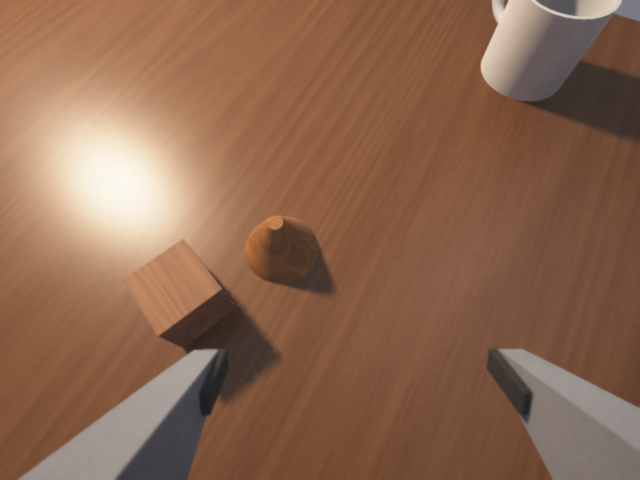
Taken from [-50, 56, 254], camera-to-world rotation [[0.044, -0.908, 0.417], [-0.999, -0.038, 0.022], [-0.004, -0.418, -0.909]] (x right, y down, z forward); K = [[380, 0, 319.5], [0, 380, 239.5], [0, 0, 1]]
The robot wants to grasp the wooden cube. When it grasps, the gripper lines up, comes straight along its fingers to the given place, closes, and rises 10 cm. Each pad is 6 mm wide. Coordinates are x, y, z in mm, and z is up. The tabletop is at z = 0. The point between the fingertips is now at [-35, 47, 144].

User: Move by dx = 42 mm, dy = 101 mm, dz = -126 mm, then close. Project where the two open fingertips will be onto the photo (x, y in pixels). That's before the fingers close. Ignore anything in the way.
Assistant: [123, 309] and [237, 308]

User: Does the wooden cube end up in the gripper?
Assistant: No
